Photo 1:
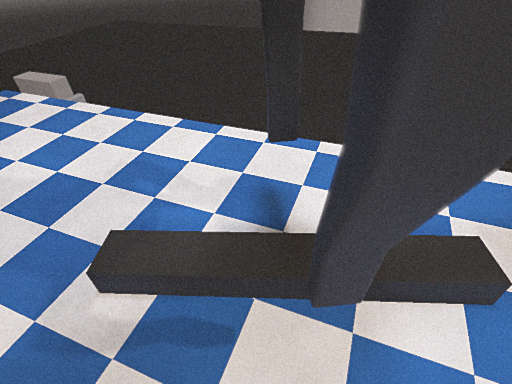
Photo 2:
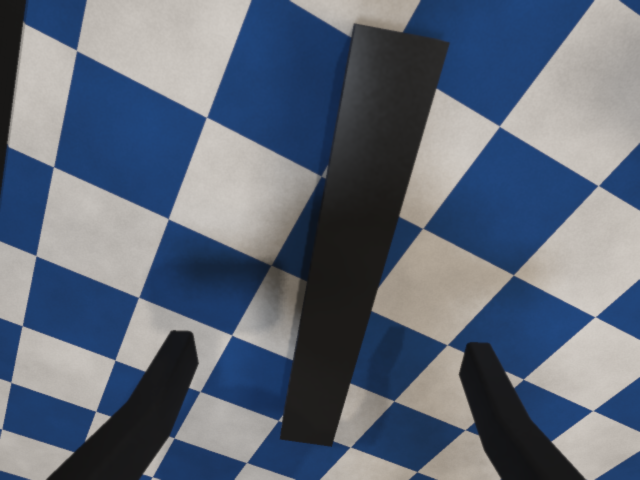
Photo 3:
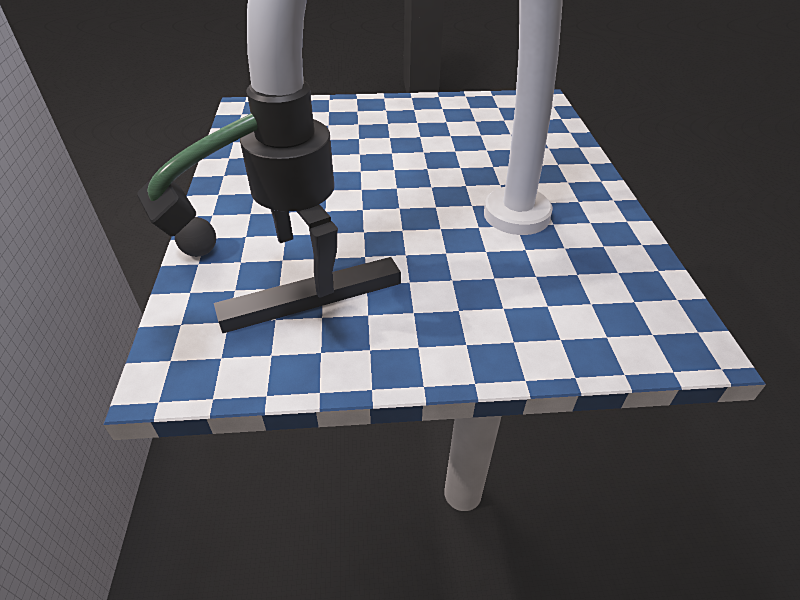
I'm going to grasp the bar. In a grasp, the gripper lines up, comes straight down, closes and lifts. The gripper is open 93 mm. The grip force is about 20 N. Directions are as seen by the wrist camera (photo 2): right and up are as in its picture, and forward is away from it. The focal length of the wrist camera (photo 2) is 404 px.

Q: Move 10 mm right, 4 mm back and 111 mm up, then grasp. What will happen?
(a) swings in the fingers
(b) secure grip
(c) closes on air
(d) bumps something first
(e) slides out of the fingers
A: b

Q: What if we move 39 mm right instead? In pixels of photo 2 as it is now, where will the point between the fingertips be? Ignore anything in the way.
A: (438, 354)

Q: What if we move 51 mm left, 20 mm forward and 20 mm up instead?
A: (200, 289)

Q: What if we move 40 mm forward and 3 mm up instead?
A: (326, 322)

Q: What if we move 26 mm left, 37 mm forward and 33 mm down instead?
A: (268, 405)

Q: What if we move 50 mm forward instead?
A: (325, 324)

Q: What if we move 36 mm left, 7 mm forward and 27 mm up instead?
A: (230, 276)

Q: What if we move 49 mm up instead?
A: (328, 214)
